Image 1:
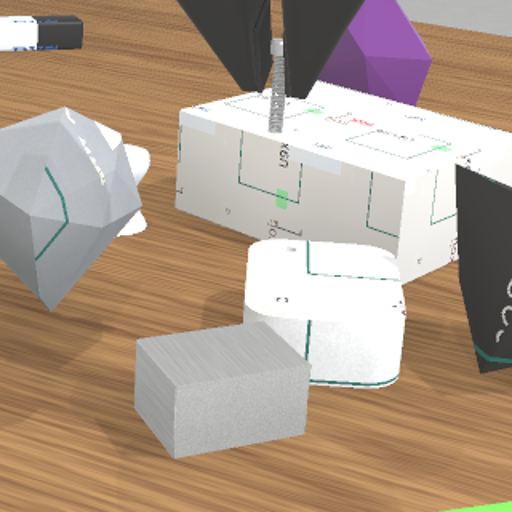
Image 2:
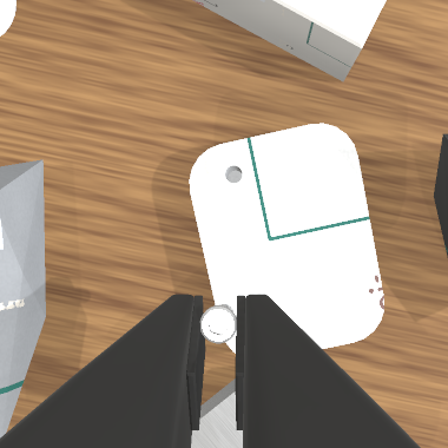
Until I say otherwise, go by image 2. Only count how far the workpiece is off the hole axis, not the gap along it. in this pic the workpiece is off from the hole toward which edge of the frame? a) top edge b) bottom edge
b

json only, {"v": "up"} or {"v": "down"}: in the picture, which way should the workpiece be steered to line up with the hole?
{"v": "up"}

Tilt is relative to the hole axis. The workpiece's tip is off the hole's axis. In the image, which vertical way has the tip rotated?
Down
